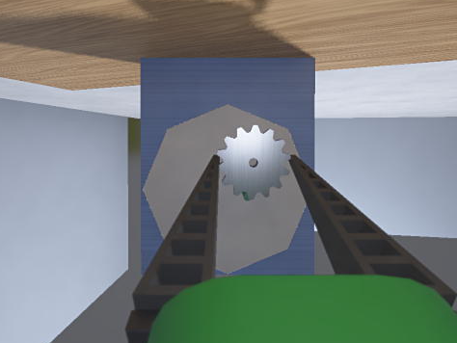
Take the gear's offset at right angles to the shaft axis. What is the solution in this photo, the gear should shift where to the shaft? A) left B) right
A
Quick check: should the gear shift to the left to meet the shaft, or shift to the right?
It should shift to the left.
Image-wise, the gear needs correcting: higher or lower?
Lower
